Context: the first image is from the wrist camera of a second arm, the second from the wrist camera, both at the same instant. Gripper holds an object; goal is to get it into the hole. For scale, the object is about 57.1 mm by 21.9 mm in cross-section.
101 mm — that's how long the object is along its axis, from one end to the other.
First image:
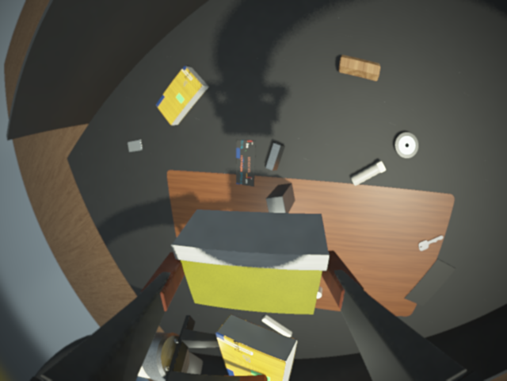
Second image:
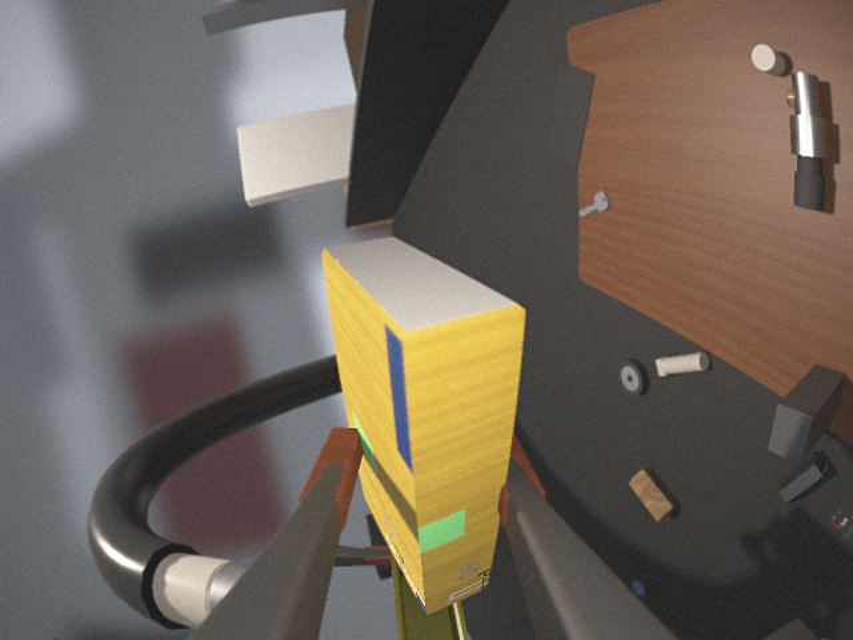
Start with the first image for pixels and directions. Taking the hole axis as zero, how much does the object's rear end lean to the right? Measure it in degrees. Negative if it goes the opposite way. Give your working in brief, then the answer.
Tip at (255, 336)
50 mm back along its center line: (257, 362)
If it were straight, that would be at (258, 361)
The difference has a component of 0.9 px to the left
At about 1.13 px/mm, that's 0.9 / 1.13 = 0.8 mm
Its rear end leans asin(0.8 / 50) = 1° that way, so its tip points to the right
Answer: -1

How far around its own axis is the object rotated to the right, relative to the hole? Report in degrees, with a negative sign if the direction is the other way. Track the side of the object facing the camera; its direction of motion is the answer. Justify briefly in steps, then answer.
Across its tip, its midline runs from (223, 322) to (291, 350)
Matched to the hole, that would run from (218, 331) to (294, 339)
So it's rolled about 19° to the left
Answer: -19

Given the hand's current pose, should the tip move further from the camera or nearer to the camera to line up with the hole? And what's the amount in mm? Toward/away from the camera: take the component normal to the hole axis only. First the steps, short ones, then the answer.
The first image: tip at (255, 336), hole at (255, 290)
The second image: tip at (419, 541), hole at (426, 594)
Let g be the gap along the axis, d the offset away from the first image's camera, and s the offset to the right in the first image
s ≈ -2.6 mm
In the first image it looks 36.0 mm out along the axis: 0.65 g - 0.76 d - 0.01 s = 36.0
In the second image it looks -2.0 mm across the axis (right is positive): 0.99 d + 0.12 s = -2.0
Solving: g = 53.4 mm, d = -1.7 mm
Answer: further, 1.7 mm

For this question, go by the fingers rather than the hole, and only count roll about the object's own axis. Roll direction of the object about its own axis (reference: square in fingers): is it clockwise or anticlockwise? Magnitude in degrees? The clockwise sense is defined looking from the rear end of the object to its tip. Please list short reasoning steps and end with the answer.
Across its tip, its midline runs from (223, 322) to (291, 350)
Square in the fingers, that would run from (218, 334) to (294, 337)
So it's rolled about 24° anticlockwise
Answer: anticlockwise, 24 deg

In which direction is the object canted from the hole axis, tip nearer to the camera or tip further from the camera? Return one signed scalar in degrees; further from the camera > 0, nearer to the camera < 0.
1

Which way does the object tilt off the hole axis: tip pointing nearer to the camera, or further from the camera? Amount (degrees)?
further, 1 deg
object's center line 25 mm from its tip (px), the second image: (415, 501)
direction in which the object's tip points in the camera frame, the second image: [0.03, 0.90, 0.43]
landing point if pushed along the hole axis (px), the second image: (422, 598)
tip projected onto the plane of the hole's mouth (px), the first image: (251, 292)
